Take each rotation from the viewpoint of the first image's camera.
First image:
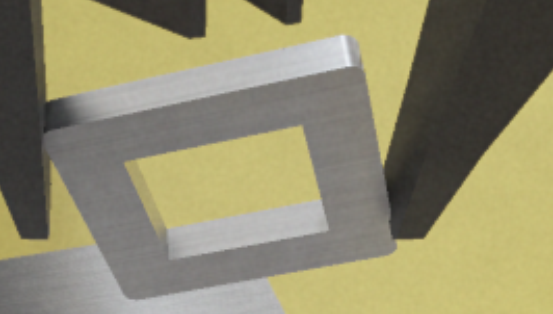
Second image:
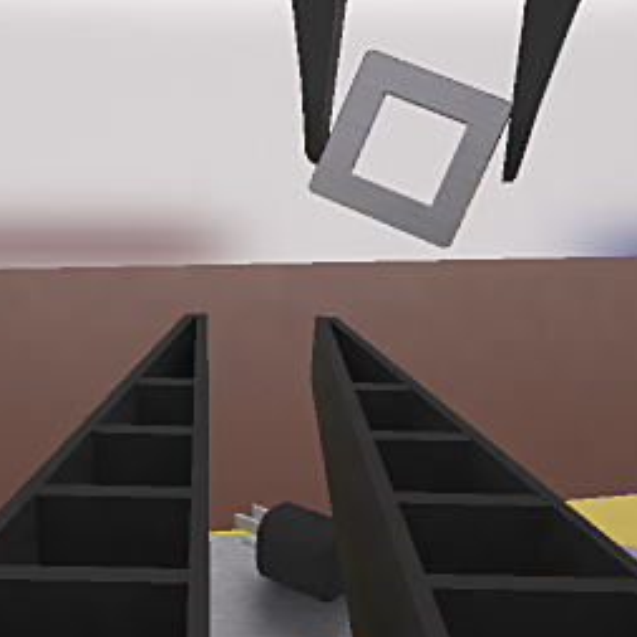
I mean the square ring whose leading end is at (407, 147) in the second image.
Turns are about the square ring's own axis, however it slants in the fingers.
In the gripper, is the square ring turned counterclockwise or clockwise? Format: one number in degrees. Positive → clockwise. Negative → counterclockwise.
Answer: -17
